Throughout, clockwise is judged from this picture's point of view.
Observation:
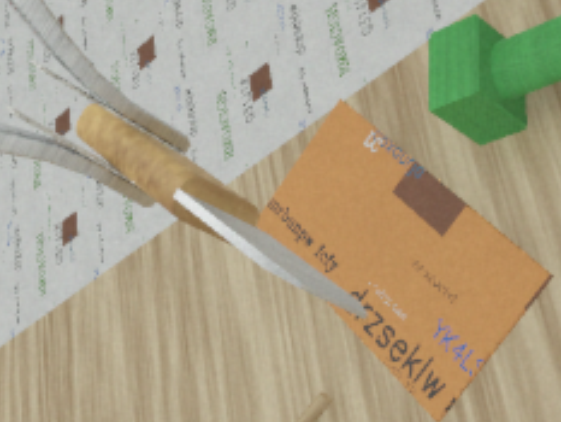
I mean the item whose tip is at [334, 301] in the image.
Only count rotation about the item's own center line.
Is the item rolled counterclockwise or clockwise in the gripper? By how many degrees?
counterclockwise, 3°
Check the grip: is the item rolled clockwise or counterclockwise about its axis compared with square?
counterclockwise
